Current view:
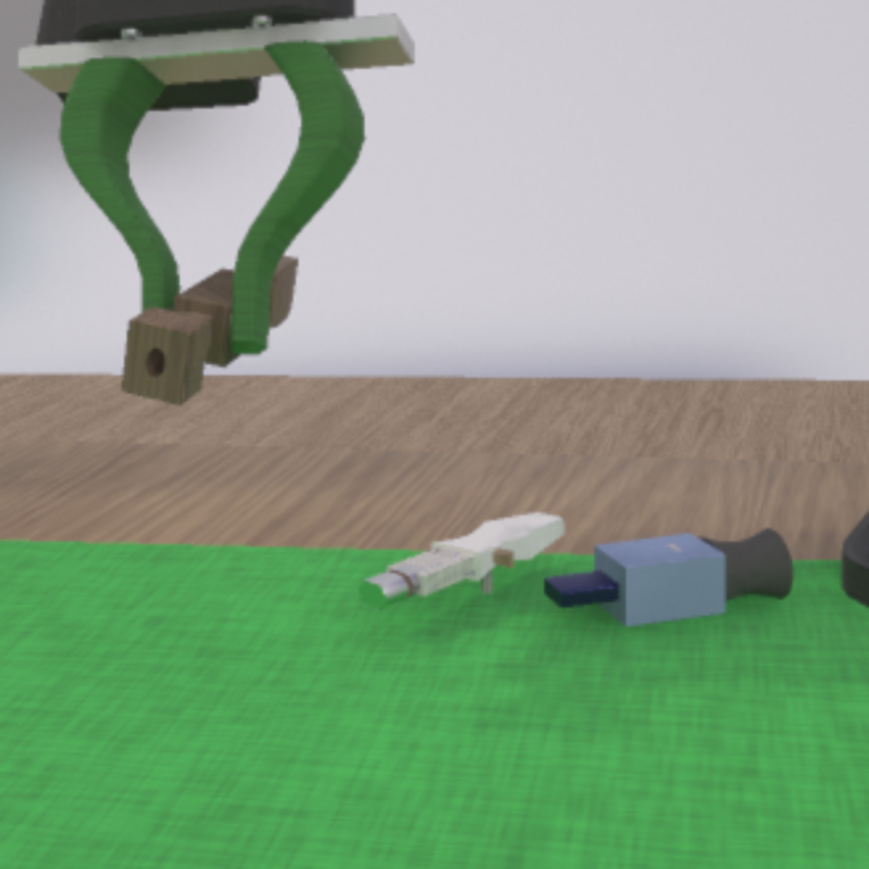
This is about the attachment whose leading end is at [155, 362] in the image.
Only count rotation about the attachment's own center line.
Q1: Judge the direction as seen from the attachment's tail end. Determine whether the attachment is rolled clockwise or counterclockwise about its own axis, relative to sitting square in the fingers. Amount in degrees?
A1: 13.4° counterclockwise
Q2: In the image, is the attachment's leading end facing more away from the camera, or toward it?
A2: Toward
